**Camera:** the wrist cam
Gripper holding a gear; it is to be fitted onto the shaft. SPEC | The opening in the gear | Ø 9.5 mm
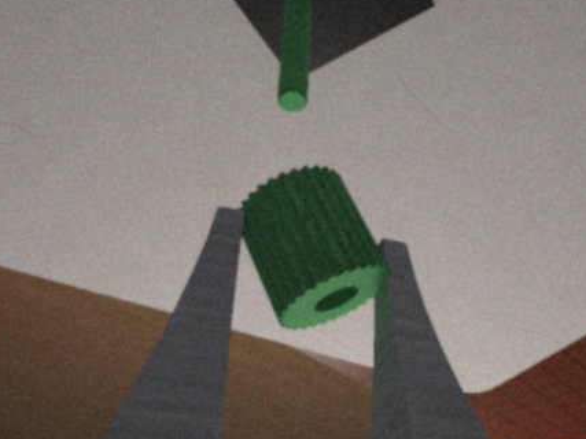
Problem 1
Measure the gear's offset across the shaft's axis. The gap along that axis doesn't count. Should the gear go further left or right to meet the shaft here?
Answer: left
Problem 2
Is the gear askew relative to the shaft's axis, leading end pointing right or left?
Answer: left
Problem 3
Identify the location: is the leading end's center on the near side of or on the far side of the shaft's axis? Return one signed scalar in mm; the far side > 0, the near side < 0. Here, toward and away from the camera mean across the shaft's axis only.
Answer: -2.1
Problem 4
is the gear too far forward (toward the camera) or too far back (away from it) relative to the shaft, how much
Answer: too far forward, 2.1 mm
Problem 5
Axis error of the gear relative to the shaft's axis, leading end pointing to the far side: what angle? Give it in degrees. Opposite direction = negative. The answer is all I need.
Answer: -11.1
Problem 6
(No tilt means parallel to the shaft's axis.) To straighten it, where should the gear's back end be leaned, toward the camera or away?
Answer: It should be leaned toward the camera.
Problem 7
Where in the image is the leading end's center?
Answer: (289, 202)
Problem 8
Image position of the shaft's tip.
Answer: (292, 101)
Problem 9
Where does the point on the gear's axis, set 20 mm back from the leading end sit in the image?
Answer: (328, 283)
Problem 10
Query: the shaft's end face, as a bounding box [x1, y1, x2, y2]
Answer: [280, 91, 304, 111]
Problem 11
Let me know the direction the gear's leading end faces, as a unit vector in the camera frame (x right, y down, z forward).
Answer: [-0.41, -0.82, 0.39]
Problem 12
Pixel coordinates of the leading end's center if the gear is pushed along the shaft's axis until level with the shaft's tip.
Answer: (295, 95)
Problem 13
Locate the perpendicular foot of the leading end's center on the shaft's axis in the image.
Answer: (286, 209)
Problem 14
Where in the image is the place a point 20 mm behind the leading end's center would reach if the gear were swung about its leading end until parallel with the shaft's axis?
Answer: (285, 279)
